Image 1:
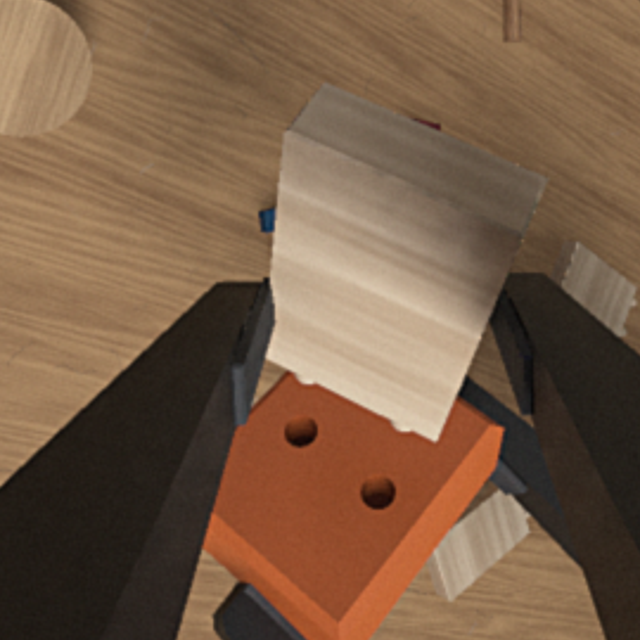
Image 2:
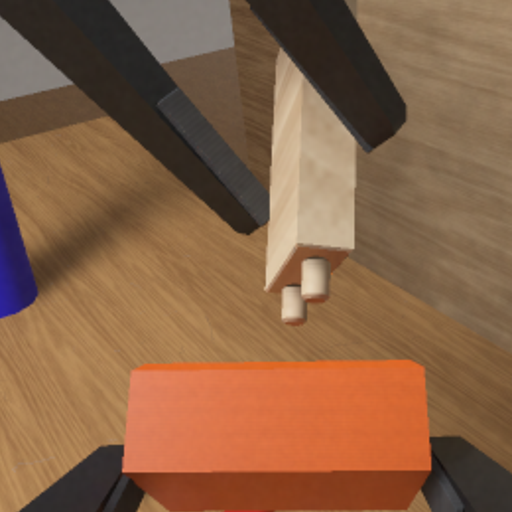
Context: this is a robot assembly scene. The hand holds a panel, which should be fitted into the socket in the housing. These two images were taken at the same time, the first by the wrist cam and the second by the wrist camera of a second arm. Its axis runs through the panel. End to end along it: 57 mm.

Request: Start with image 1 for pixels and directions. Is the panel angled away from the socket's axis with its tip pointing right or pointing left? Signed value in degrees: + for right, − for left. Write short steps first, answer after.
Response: Tip at [355, 395]
50 mm back along its center line: [407, 193]
If it were straight, that would be at [350, 175]
The difference has a component of 55.3 px right
At about 8.75 px/mm, that's 55.3 / 8.75 = 6.3 mm
Its rear end leans asin(6.3 / 50) = 7° that way, so its tip points left
Answer: -7
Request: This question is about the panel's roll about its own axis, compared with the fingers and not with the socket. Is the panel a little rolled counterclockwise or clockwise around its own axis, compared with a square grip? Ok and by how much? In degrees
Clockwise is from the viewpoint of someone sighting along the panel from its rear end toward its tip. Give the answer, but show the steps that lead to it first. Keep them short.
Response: Across its tip, its midline runs from [295, 365] to [417, 425]
Square in the fingers, that would run from [287, 392] to [422, 397]
So it's rolled about 26° clockwise
Answer: clockwise, 26°
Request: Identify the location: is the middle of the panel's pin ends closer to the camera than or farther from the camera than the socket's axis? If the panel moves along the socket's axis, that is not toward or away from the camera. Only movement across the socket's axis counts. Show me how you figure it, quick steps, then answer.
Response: Image 1: tip at [355, 395], socket at [338, 461]
Image 2: tip at [304, 312], socket at [276, 392]
Let g be the gap along the axis, d the offset away from image 1's camera, and s the offset to the right in image 1
s ≈ 3.0 mm
In image 1 it looks 9.2 mm out along the axis: 0.43 g + 0.9 d - 0.02 s = 9.2
In image 2 it looks 13.4 mm out along the axis: 0.96 g - 0.18 d + 0.22 s = 13.4
Solving: g = 14.0 mm, d = 3.6 mm
Answer: farther
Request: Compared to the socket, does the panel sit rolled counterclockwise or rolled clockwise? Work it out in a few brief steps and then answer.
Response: Across its tip, its midline runs from [295, 365] to [417, 425]
Matched to the socket, that would run from [305, 353] to [408, 439]
So it's rolled about 14° counterclockwise
Answer: counterclockwise
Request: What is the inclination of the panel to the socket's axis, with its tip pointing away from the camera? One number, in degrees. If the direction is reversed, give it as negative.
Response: 3
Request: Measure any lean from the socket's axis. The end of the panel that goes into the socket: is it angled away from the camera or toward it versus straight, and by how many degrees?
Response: Away from the camera, 3°
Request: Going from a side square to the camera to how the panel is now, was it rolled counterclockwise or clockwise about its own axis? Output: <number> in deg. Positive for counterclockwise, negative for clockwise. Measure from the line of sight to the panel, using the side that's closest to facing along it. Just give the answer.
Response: -12
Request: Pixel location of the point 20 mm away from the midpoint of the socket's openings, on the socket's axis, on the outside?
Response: [335, 397]
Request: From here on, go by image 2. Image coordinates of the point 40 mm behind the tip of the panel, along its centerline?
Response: [311, 102]
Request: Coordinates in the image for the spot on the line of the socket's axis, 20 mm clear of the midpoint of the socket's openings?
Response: [276, 280]
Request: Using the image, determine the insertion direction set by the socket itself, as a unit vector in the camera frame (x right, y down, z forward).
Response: [0.00, 0.91, -0.41]
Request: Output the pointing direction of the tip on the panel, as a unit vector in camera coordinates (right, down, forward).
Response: [-0.04, 0.96, -0.29]
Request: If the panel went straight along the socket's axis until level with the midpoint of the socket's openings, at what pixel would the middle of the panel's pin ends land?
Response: [304, 392]
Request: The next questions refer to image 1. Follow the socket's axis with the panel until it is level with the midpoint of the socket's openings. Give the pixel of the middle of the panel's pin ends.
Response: [356, 438]
